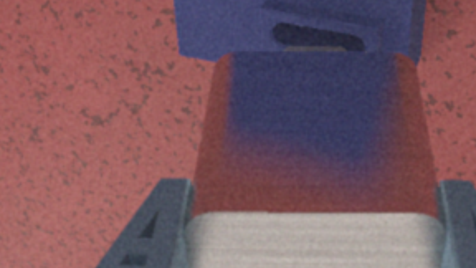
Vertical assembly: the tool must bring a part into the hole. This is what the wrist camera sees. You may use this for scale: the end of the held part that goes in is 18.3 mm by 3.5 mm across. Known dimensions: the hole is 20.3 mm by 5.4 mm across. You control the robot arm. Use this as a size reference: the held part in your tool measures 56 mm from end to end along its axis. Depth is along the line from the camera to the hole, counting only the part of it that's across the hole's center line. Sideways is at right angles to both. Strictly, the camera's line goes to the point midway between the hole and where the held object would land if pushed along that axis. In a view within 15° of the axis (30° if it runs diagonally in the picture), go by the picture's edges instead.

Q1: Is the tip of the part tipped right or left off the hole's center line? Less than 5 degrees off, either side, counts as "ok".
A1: Left
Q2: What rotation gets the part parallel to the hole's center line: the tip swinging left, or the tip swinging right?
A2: Right
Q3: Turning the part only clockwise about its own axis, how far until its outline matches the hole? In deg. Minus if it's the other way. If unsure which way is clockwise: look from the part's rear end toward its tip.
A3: 0.0
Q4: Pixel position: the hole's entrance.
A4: x=317, y=41
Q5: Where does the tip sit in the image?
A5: x=315, y=51
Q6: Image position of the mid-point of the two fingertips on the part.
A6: x=314, y=217
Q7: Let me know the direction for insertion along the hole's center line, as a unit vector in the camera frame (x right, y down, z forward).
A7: [0.32, -0.57, 0.75]
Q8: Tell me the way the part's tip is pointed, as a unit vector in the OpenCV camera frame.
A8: [0.01, -0.61, 0.79]
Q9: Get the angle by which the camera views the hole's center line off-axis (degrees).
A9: 36.0 degrees
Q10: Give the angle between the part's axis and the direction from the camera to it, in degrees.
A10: 32.6 degrees
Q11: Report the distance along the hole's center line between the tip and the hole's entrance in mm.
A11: 3.6 mm
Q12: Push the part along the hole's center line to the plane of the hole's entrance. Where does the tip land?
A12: x=320, y=42
